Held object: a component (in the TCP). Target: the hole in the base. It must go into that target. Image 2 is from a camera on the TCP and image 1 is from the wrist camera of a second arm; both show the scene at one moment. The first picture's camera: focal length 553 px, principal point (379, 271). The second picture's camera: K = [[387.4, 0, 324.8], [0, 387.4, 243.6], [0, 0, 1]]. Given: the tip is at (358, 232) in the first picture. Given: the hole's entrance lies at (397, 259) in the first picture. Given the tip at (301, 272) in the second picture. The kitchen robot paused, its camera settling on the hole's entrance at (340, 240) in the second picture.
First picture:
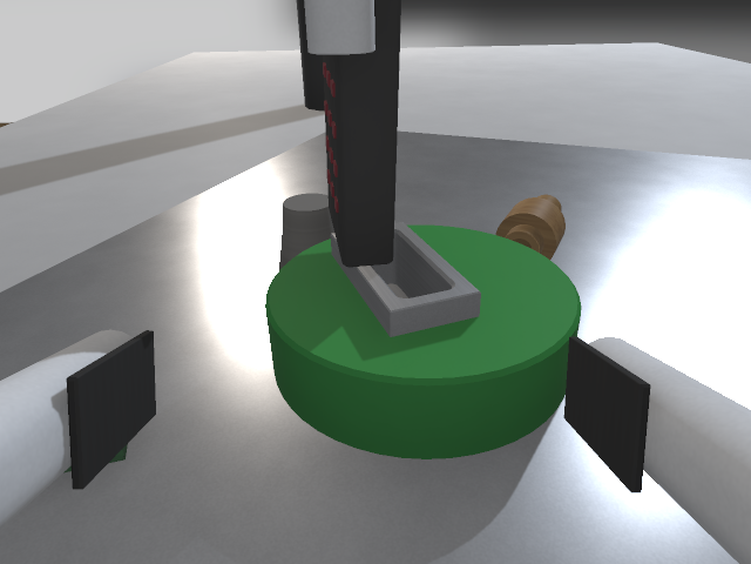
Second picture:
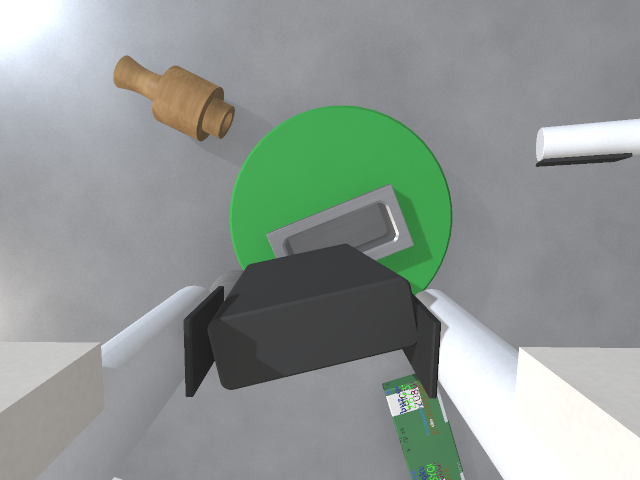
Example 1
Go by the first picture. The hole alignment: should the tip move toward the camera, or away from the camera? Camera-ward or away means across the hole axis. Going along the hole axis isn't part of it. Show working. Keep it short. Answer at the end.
Tip at (358, 232), hole at (397, 259)
Gap along the axis ≈ 2.1 mm
Pushed straight in, it lands at (358, 238)
Its miss has a component of 21.8 px away from the camera
Scale that way ≈ 1.25 px/mm
Offset = 21.8 / 1.25 = 17.4 mm
So: Toward

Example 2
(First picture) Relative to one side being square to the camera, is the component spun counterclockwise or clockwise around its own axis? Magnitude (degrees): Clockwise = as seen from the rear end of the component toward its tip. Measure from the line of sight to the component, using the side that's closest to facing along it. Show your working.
Across its tip, its midline runs from (336, 234) to (379, 231)
Square to the camera, that would run from (336, 232) to (379, 232)
So it's rolled about 8° counterclockwise
So: 8 degrees counterclockwise

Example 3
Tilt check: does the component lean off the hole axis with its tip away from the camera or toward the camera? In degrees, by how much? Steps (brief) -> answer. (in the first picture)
If it were straight, the component would be seen about 66° from end-on
It's seen about 62° from end-on
Its rear end leans 66 - 62 = 4° toward the camera, so its tip points away from the camera
So: 4 degrees away

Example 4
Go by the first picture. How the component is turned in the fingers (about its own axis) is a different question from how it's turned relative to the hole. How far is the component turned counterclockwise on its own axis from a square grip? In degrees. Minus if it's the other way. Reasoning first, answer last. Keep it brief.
Across its tip, its midline runs from (336, 234) to (379, 231)
Square in the fingers, that would run from (336, 232) to (379, 233)
So it's rolled about 13° counterclockwise
So: 13

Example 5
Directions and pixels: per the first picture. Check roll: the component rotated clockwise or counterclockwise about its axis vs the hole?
Clockwise

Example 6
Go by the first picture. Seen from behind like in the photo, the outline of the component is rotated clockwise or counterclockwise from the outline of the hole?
clockwise
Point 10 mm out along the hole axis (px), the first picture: (397, 231)
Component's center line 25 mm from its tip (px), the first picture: (357, 165)
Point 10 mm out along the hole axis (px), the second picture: (342, 243)
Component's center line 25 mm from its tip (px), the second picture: (304, 283)
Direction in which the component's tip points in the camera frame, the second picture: [-0.10, -0.10, 0.99]
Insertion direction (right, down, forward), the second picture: [-0.02, -0.13, 0.99]
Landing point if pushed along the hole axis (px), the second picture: (301, 271)

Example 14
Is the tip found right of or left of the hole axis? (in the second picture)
Left

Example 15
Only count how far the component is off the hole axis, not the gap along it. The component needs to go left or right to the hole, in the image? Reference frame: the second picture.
Right

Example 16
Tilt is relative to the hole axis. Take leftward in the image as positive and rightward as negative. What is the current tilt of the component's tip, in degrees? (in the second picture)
4°

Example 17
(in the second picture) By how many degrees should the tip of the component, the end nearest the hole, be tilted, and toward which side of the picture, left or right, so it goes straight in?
4° to the right
